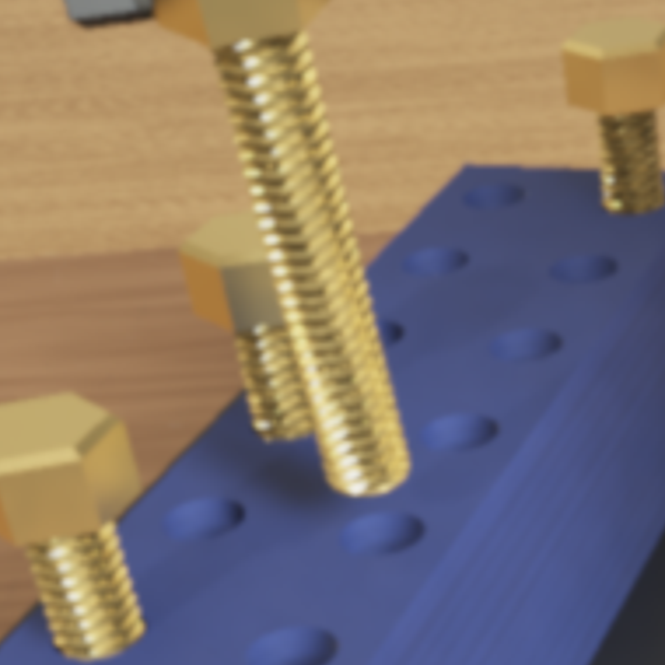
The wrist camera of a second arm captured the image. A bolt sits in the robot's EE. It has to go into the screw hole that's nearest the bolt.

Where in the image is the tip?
[370, 474]

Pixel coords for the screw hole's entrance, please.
[382, 533]

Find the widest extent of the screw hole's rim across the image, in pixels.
87 px

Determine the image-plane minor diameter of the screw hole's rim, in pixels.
42 px

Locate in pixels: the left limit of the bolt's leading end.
[330, 482]

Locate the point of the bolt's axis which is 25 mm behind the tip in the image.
[329, 318]

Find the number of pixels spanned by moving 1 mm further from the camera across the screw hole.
3.3

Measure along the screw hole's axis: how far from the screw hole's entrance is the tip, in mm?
9.6 mm

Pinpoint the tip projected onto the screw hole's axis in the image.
[370, 474]

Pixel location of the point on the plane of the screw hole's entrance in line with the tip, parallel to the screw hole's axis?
[382, 532]

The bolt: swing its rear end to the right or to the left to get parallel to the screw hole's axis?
Right

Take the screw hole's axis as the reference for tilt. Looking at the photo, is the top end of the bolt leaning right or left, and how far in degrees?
Left, 2.7°

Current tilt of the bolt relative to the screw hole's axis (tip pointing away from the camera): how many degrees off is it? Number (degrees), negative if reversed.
6.5

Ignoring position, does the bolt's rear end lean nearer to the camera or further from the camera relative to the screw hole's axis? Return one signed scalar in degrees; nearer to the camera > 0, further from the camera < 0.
6.5
